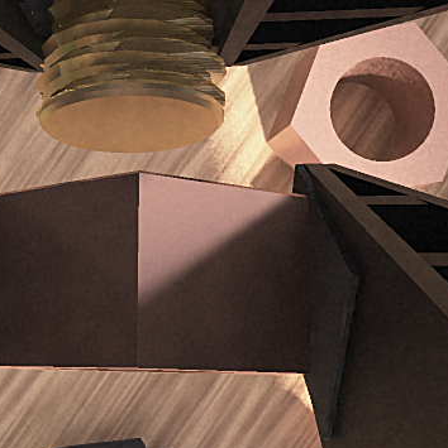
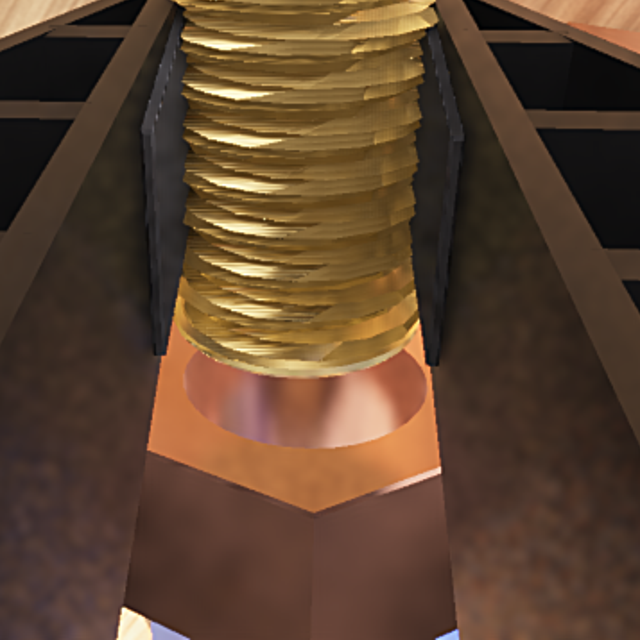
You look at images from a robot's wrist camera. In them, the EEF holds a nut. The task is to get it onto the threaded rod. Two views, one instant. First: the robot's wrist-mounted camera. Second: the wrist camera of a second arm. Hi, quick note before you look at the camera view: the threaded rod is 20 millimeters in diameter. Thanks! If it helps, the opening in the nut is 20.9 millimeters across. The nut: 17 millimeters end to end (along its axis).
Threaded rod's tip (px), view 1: (130, 127)
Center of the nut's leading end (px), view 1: (138, 215)
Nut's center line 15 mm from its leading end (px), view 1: (136, 352)
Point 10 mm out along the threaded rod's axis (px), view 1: (128, 221)
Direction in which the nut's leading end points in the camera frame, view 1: [0.02, -0.99, 0.10]
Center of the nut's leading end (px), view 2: (304, 377)
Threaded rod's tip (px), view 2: (295, 317)
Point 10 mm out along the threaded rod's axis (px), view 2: (293, 424)
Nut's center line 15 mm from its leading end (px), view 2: (301, 517)
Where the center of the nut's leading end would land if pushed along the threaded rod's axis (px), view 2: (306, 290)
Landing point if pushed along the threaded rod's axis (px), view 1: (139, 141)
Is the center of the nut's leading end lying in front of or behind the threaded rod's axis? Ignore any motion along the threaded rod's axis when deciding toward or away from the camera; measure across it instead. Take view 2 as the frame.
Behind
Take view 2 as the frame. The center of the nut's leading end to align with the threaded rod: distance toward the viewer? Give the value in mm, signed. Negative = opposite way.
4.8
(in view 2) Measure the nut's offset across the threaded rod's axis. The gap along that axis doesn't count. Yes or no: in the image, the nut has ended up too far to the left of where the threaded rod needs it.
No
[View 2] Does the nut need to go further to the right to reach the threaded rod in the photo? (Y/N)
N
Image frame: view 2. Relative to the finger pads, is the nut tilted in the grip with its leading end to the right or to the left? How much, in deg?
0.0°
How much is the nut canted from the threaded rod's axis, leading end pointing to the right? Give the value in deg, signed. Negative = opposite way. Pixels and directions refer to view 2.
0.0
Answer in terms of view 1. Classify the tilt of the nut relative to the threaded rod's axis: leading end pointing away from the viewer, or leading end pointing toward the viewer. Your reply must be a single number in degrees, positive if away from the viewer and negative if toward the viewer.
0.0
